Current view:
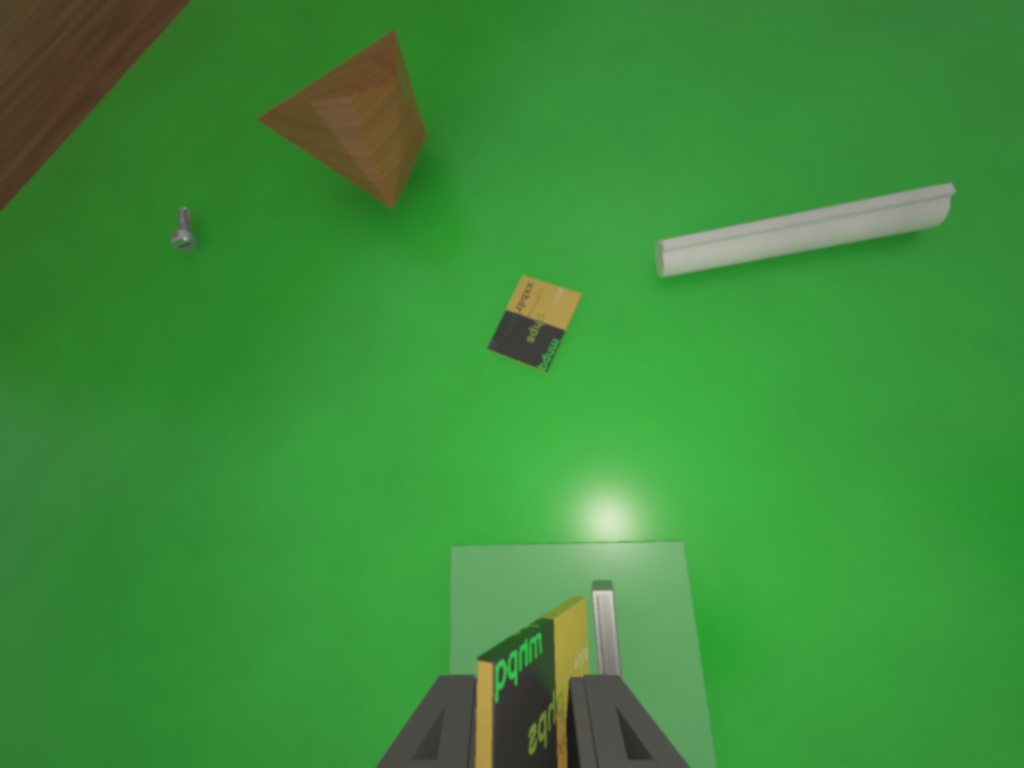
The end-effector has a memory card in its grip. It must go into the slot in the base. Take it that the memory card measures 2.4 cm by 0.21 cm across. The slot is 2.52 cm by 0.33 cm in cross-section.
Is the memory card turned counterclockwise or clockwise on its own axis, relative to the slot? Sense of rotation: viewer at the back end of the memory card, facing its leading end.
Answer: Clockwise
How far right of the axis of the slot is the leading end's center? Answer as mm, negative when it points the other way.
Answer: -3.9
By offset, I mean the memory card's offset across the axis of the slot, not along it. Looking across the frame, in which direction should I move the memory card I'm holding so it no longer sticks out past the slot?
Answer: To the right.
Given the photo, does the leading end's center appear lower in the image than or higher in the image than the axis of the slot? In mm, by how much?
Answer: 8.5 mm higher
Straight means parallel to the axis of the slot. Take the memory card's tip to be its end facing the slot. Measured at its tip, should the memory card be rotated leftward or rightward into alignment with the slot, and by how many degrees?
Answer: Leftward, 14°
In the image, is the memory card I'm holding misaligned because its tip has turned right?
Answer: Yes
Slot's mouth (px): (607, 650)
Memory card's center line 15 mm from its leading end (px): (549, 723)
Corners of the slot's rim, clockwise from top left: (596, 594), (609, 594), (620, 709), (606, 709)
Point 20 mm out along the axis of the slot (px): (609, 683)
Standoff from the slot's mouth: 43.3 mm
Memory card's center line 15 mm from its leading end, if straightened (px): (578, 728)
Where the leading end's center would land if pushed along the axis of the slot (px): (590, 611)
